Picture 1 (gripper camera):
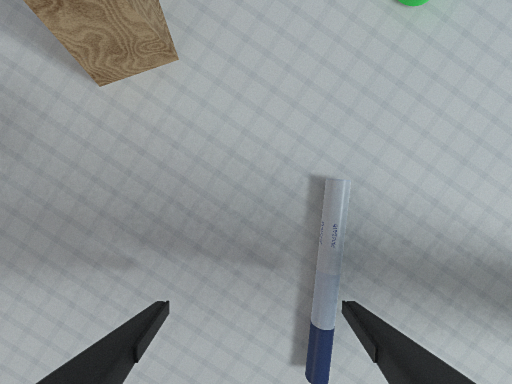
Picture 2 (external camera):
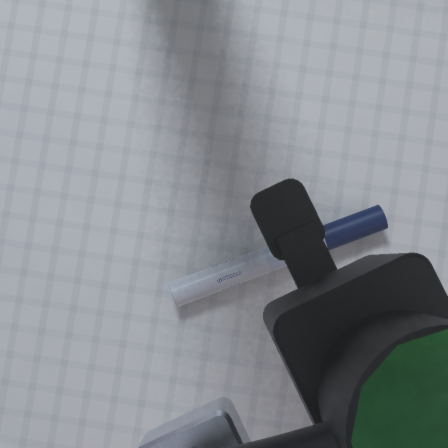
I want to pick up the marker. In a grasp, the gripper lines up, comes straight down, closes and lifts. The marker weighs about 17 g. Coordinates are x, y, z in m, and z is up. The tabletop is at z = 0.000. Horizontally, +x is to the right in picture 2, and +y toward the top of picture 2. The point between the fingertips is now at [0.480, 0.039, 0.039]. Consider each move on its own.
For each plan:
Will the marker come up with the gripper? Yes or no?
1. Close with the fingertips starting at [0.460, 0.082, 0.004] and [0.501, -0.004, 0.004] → No
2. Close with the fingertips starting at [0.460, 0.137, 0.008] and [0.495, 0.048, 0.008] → Yes
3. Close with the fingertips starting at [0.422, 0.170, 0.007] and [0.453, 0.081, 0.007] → No
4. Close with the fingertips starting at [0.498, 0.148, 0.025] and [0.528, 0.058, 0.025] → No
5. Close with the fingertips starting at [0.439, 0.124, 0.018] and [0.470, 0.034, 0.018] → No
